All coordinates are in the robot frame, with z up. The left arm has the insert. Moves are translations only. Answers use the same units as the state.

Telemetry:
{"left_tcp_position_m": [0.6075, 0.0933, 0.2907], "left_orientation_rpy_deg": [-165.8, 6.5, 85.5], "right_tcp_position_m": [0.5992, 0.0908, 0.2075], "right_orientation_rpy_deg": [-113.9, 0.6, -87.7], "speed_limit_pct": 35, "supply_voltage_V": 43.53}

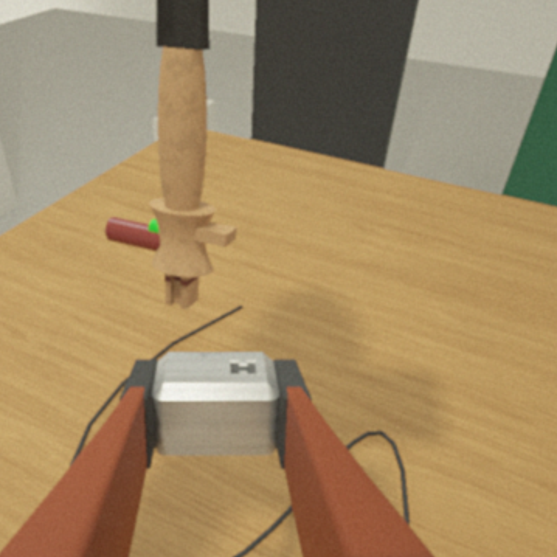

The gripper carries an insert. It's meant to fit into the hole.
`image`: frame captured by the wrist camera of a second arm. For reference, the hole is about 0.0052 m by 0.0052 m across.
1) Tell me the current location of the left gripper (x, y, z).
[0.6075, 0.0933, 0.2907]
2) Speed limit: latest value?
35%
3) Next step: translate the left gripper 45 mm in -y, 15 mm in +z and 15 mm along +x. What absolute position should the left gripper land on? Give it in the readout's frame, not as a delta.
[0.6225, 0.0483, 0.3057]
